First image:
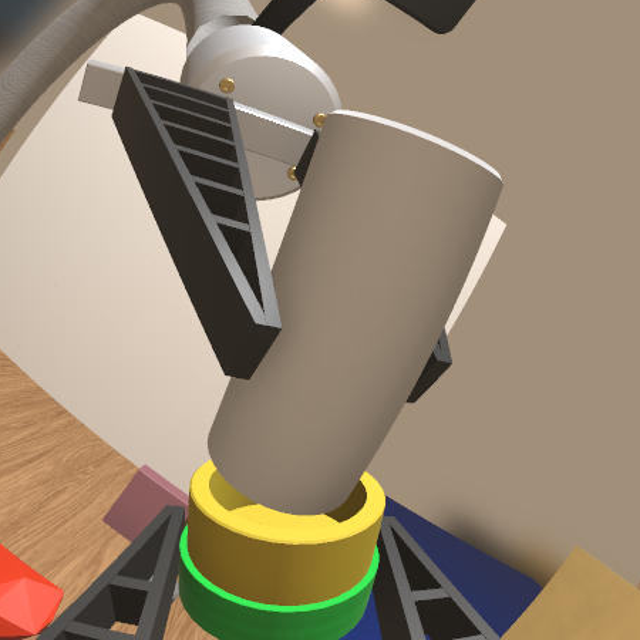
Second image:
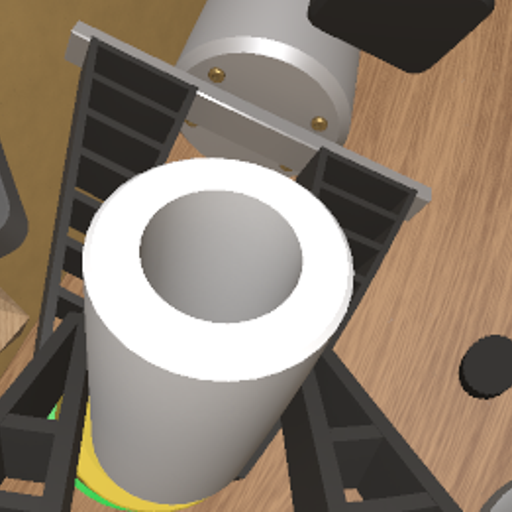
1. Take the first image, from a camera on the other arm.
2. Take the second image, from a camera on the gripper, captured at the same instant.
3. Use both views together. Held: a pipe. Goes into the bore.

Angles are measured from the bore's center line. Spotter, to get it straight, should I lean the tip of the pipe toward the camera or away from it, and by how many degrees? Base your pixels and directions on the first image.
Toward the camera, 12°
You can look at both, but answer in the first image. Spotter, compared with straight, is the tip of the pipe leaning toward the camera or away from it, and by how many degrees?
Away from the camera, 12°
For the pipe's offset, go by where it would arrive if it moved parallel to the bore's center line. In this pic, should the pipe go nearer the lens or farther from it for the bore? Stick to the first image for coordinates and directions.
Nearer
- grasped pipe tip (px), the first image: [281, 458]
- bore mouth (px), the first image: [288, 486]
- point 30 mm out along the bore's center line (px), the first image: [305, 332]
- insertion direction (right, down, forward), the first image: [-0.07, 1.00, 0.04]
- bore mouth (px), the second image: [160, 421]
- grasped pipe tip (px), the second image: [172, 430]
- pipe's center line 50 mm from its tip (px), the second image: [210, 299]
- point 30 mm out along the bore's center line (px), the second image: [209, 417]
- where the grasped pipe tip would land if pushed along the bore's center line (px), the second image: [165, 430]
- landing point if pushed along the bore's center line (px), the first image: [279, 482]
